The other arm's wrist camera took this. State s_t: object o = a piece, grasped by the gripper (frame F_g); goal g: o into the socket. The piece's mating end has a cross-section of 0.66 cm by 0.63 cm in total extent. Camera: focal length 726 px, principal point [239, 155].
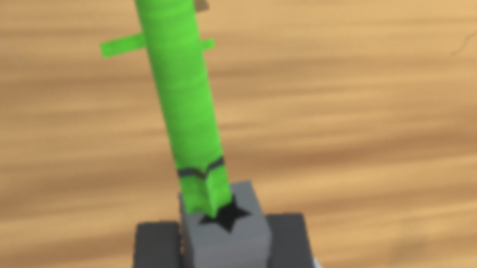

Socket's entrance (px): [223, 212]
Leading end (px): [208, 203]
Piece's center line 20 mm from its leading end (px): [181, 84]
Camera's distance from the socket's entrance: 10.5 cm
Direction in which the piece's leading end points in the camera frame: [0.14, 0.79, 0.60]
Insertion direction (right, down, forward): [0.00, 0.75, 0.66]
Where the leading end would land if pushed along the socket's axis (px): [208, 211]

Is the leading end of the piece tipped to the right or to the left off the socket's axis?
Right

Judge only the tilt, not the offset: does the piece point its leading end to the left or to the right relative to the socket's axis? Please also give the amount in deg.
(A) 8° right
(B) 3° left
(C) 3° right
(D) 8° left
A

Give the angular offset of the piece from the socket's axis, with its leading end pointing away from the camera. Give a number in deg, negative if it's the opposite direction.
-4

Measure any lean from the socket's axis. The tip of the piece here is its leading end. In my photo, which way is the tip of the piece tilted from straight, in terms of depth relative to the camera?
Toward the camera
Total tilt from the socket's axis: 9°
